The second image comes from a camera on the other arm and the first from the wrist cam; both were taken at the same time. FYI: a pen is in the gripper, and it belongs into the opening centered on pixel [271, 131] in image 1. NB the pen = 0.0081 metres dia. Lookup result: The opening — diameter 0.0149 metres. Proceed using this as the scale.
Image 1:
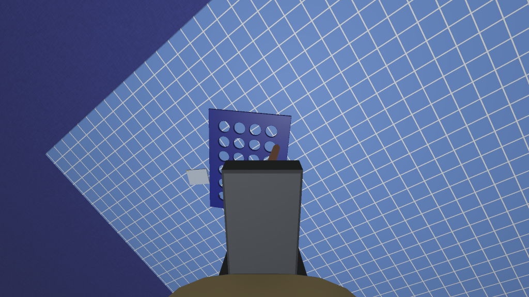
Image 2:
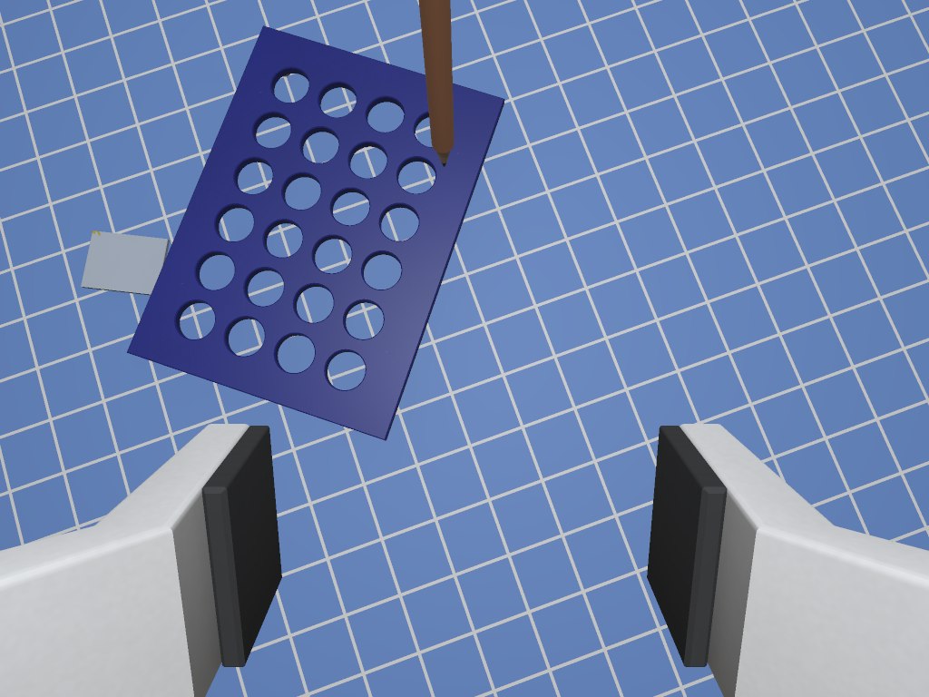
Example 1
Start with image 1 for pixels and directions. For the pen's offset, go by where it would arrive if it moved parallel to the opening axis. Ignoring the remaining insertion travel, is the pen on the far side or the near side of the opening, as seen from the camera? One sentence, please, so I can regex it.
It is on the far side.
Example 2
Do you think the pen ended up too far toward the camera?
No
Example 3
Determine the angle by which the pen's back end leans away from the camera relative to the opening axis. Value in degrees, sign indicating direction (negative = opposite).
-3
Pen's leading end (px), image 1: (277, 144)
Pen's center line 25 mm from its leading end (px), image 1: (275, 149)
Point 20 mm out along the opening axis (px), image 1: (269, 135)
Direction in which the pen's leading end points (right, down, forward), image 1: [0.14, -0.25, 0.96]
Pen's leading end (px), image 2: (444, 165)
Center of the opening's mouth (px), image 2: (433, 129)
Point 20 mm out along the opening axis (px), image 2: (430, 102)
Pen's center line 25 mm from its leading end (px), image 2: (442, 131)
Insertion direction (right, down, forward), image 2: [0.01, 0.16, 0.99]
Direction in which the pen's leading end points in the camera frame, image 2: [0.00, 0.22, 0.98]
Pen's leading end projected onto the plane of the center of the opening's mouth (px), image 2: (444, 169)
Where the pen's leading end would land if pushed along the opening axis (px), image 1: (277, 143)
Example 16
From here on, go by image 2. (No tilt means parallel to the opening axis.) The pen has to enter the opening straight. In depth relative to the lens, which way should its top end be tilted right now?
Toward the lens
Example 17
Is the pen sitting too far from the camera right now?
No
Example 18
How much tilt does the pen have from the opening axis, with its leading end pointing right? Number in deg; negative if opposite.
-1
